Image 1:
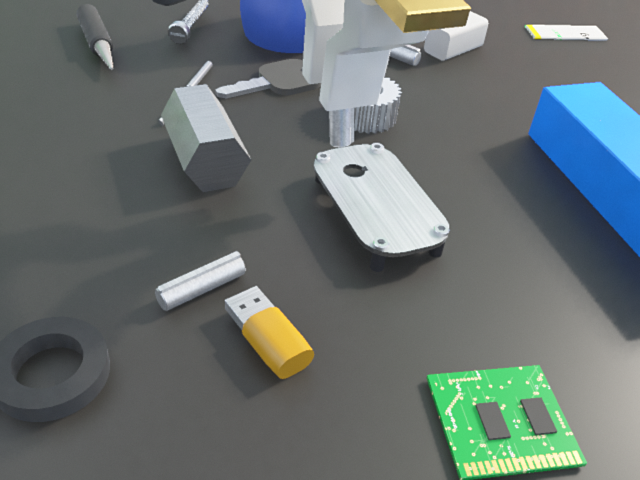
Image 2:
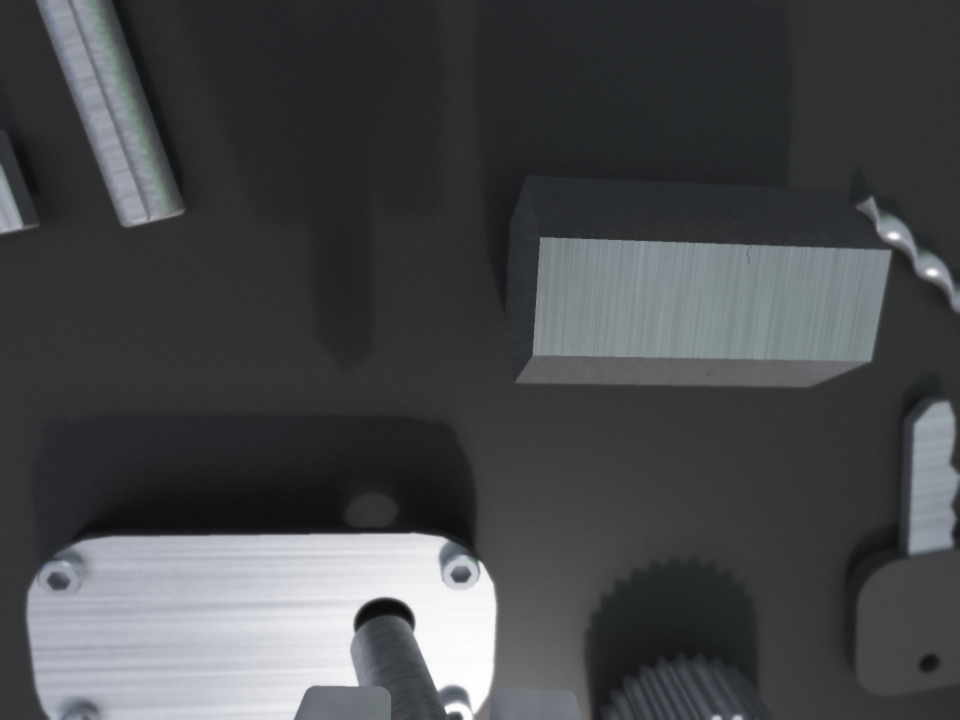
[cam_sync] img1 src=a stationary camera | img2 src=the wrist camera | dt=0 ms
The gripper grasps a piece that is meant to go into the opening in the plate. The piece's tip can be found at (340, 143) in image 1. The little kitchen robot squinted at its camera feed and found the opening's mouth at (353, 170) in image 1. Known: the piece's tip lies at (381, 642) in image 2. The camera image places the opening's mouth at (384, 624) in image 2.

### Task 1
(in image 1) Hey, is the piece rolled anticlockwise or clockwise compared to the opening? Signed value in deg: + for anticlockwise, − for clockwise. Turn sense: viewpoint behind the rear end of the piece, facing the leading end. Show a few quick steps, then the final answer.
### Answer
Across its leading end, its midline runs from (330, 145) to (350, 141)
Matched to the opening, that would run from (330, 145) to (350, 141)
So it's rolled about 0°
Answer: 0
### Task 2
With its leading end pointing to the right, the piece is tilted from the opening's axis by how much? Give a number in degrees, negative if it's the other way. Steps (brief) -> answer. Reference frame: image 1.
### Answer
Leading end at (340, 143)
10 mm back along its center line: (339, 118)
If it were straight, that would be at (342, 121)
The difference has a component of 3.3 px to the left
At about 2.7 px/mm, that's 3.3 / 2.7 = 1.2 mm
Its rear end leans asin(1.2 / 10) = 7° that way, so its leading end points to the right
Answer: 7
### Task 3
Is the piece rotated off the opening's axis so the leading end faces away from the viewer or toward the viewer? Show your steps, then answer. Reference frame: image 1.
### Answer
If it were straight, the piece would be seen about 57° from end-on
It's seen about 68° from end-on
Its rear end leans 68 - 57 = 11° away from the viewer, so its leading end points toward the viewer
Answer: Toward
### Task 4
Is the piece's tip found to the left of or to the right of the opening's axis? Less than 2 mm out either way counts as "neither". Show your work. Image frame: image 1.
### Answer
Leading end at (340, 143), opening at (353, 170)
Gap along the axis ≈ 14.1 mm
Pushed straight in, it lands at (337, 173)
Its miss has a component of 16.3 px to the left
Scale that way ≈ 2.54 px/mm
Offset = 16.3 / 2.54 = 6.4 mm
Answer: Left
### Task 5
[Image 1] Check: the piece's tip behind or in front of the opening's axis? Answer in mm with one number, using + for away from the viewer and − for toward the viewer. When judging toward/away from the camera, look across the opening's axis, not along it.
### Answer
-3.4
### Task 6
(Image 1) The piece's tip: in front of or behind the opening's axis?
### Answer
In front
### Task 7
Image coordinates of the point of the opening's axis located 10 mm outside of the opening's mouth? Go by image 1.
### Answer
(356, 149)
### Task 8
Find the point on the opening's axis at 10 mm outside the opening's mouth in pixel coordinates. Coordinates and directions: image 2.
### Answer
(382, 670)
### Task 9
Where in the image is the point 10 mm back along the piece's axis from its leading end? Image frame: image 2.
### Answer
(400, 697)
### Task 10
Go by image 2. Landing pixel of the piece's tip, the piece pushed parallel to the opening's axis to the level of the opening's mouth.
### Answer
(385, 579)
